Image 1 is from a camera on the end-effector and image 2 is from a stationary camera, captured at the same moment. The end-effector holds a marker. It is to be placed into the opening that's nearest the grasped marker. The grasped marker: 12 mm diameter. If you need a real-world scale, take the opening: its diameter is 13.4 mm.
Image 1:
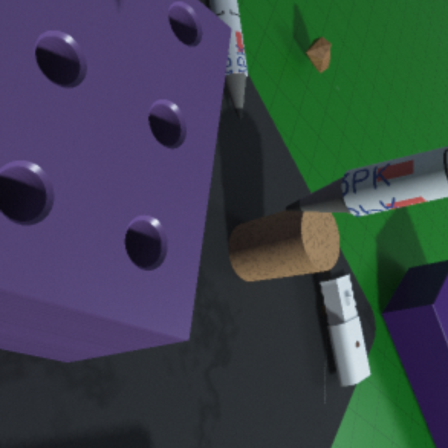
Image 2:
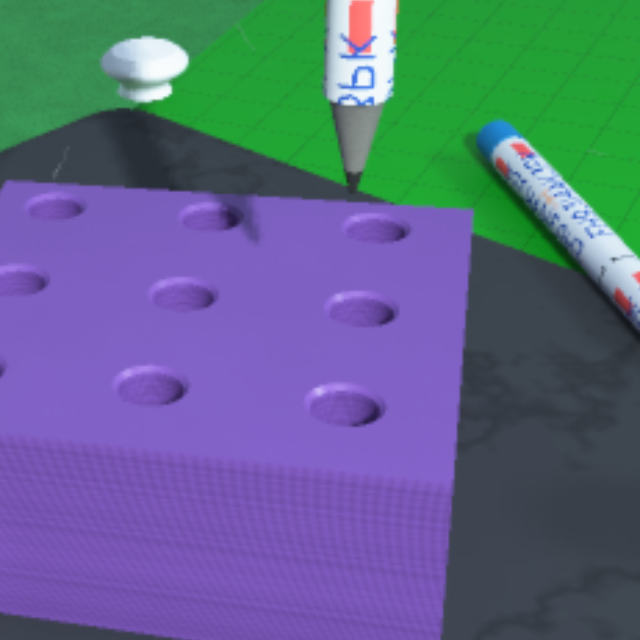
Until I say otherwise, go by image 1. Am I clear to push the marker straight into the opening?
Yes. It's lined up and straight, so push it straight in.
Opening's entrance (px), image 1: (147, 242)
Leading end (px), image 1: (286, 208)
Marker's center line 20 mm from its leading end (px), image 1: (353, 193)
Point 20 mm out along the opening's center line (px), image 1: (205, 229)
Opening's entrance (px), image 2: (344, 404)
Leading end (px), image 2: (352, 193)
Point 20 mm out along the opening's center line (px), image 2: (348, 316)
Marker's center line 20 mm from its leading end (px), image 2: (357, 92)
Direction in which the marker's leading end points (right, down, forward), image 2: [0.09, 0.88, 0.46]
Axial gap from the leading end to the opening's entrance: 46.3 mm
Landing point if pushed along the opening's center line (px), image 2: (343, 403)
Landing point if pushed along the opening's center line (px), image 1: (146, 241)
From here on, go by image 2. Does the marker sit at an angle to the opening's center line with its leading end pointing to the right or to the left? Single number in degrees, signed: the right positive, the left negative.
0
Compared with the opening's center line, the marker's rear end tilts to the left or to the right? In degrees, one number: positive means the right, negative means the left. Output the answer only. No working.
0
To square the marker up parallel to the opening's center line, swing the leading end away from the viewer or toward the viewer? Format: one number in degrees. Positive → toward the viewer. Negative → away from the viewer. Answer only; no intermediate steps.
0
